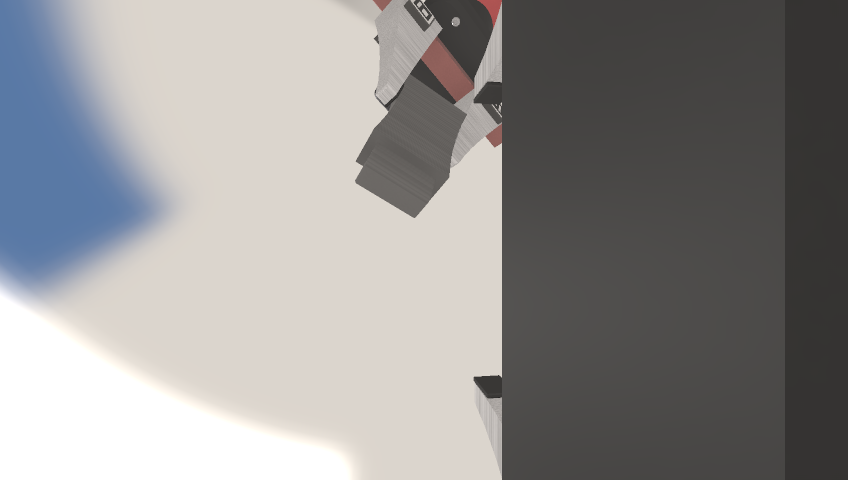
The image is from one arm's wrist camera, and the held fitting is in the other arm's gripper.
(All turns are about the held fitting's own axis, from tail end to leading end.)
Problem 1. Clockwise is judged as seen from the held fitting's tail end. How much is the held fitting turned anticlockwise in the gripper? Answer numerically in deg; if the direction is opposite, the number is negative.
-15.5

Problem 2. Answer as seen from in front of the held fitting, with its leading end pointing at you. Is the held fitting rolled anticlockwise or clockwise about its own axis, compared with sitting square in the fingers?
Anticlockwise

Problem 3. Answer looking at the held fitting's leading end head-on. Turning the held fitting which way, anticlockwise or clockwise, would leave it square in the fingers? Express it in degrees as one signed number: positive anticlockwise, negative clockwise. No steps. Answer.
-15.5

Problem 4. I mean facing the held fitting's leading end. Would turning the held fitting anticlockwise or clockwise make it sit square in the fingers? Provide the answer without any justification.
Clockwise

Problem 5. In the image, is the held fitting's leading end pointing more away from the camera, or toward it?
Toward
